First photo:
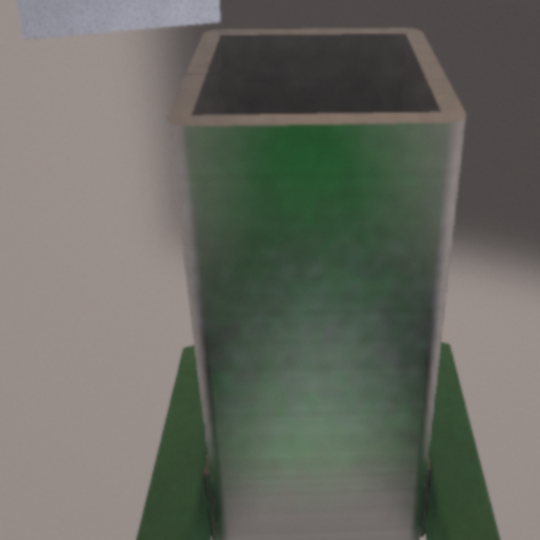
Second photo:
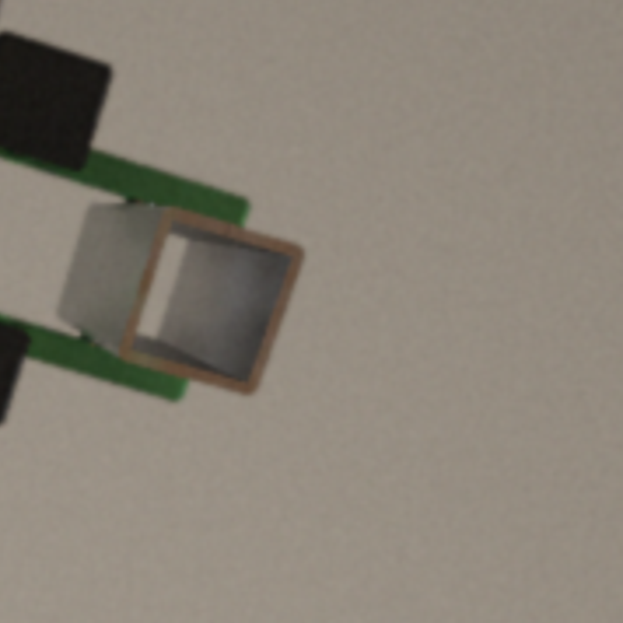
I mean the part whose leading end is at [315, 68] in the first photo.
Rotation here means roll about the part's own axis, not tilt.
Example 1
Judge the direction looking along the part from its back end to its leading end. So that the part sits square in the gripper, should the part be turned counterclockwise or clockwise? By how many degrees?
1° counterclockwise
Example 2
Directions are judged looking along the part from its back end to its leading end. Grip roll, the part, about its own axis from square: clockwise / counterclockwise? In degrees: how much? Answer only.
1° clockwise
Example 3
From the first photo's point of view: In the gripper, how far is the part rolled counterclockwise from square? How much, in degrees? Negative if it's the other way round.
1
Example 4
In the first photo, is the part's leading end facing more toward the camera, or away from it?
toward
